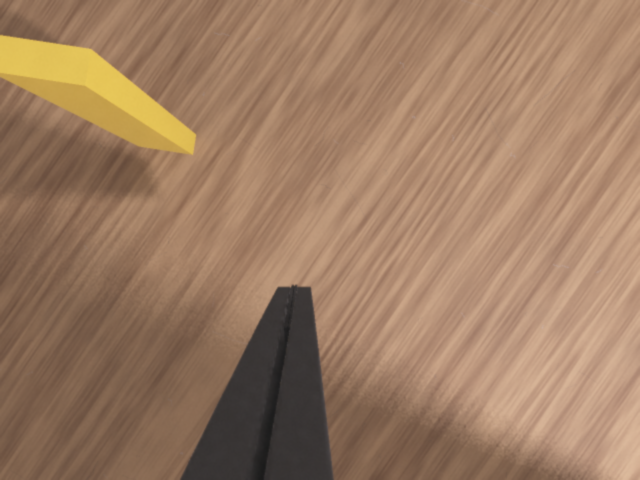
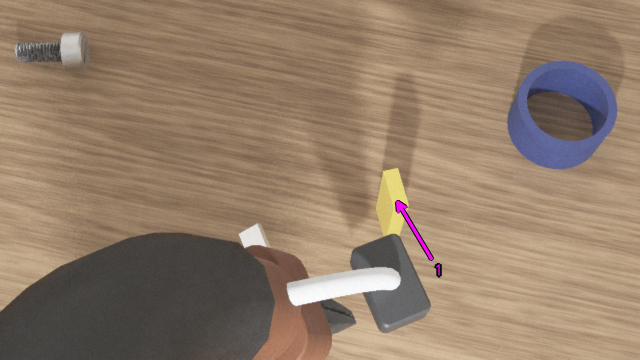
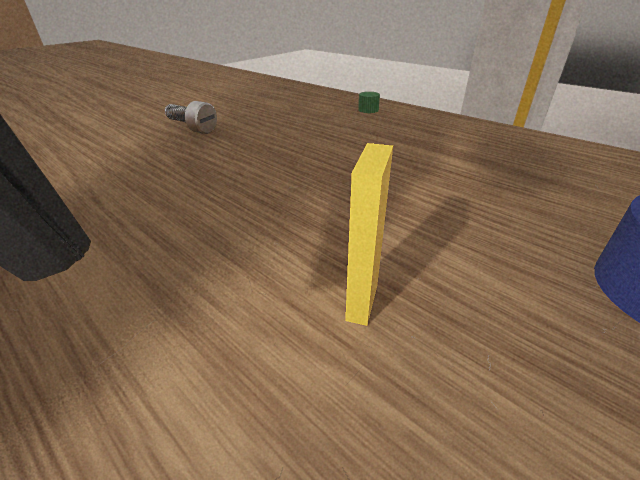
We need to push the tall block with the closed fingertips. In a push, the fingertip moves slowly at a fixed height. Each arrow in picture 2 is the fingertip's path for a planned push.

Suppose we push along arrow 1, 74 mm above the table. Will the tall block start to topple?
Yes
